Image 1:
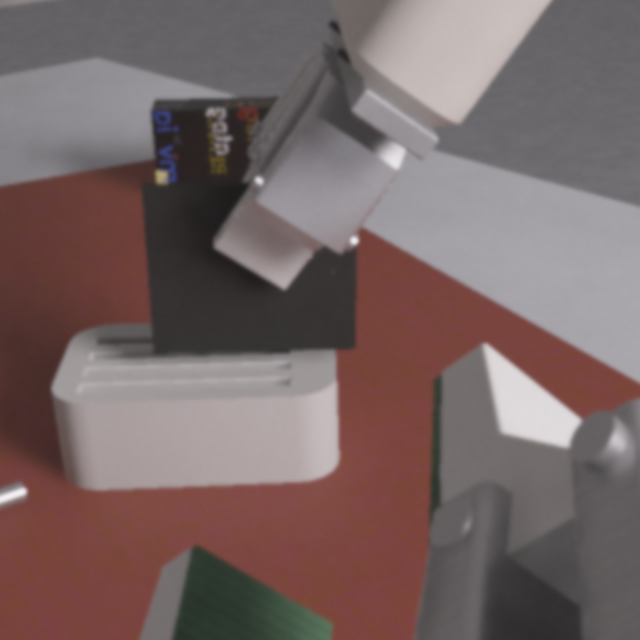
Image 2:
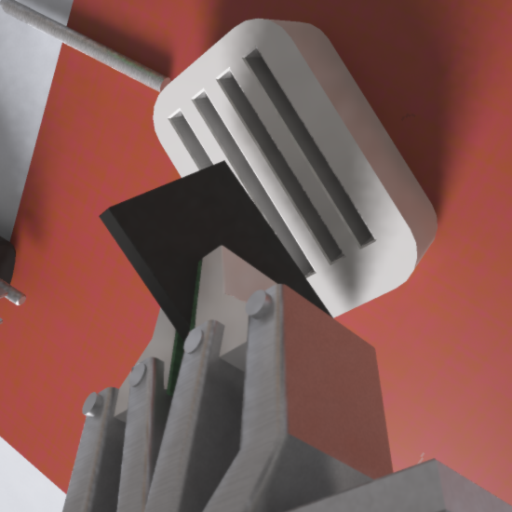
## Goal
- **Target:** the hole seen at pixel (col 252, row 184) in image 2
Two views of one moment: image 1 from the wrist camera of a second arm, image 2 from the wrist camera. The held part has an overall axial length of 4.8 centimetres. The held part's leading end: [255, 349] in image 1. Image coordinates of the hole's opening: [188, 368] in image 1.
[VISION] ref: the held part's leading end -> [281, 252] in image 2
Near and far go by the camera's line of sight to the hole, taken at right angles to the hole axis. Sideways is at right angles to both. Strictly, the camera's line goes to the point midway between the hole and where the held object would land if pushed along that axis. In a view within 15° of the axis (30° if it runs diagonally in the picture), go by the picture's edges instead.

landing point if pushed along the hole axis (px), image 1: [256, 366]
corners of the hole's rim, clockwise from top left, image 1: [86, 368], [289, 361], [289, 368], [84, 375]

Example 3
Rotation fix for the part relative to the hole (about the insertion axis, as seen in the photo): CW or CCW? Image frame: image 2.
CW

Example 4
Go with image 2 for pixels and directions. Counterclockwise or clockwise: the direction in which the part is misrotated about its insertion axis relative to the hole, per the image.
counterclockwise
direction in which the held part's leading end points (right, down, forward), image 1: [-0.04, 0.89, 0.45]
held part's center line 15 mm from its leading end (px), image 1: [254, 299]

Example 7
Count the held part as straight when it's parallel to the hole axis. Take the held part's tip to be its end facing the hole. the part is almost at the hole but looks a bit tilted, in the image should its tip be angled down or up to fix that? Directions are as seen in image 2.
its tip should be angled down.

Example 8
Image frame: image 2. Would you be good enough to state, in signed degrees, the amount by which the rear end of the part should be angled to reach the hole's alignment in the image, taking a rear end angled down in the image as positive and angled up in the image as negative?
-2°
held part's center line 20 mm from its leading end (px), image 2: [248, 280]

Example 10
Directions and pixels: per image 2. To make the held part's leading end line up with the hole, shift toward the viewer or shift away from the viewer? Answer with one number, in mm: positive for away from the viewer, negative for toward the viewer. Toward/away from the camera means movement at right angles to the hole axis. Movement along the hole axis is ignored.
0.3
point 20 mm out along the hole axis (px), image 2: [215, 201]
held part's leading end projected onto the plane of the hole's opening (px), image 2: [289, 246]

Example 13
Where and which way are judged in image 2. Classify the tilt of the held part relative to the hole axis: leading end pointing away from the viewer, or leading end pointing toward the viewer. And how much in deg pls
0°
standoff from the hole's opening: 5.4 mm
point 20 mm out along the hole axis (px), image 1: [181, 302]
